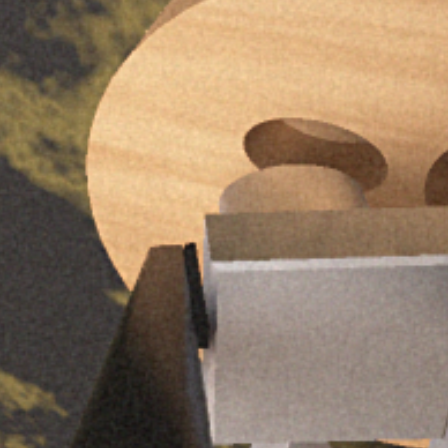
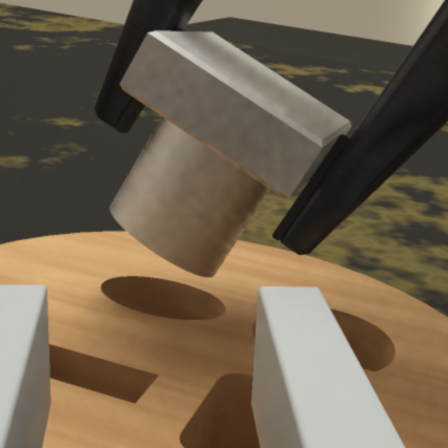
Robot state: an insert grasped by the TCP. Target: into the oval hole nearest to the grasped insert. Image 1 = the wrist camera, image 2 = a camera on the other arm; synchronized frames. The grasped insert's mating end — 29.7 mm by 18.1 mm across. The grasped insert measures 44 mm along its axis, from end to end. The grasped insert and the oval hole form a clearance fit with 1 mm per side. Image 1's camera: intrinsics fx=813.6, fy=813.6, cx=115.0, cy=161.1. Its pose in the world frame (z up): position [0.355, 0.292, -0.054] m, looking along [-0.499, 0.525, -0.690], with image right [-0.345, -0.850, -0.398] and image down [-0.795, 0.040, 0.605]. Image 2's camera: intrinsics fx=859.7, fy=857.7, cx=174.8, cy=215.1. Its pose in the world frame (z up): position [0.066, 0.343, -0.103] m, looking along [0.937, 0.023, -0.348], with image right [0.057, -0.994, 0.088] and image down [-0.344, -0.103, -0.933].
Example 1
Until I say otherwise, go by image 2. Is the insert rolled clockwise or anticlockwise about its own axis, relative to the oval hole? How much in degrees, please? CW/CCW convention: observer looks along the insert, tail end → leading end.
0 degrees

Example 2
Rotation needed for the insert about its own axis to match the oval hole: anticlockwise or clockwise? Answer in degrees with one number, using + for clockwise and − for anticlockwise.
0

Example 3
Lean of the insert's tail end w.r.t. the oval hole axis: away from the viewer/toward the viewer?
toward

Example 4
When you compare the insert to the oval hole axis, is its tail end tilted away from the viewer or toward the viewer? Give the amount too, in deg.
2 degrees toward

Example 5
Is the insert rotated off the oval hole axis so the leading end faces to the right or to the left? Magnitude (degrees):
24 degrees left

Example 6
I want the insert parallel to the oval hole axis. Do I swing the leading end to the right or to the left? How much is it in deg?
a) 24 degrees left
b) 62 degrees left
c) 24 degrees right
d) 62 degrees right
c

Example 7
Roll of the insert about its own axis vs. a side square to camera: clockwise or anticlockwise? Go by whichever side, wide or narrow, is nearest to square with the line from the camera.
clockwise
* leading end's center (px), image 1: [290, 201]
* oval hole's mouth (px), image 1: [313, 157]
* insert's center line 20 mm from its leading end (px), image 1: [309, 264]
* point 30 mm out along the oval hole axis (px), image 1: [277, 250]
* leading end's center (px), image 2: [162, 240]
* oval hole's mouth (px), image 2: [162, 297]
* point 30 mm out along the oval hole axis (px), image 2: [173, 179]
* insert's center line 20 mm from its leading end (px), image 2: [205, 170]
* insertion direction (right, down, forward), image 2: [-0.09, 0.93, 0.35]
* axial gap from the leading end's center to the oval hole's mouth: 14.8 mm
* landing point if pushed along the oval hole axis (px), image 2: [157, 296]
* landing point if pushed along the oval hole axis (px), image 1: [307, 157]
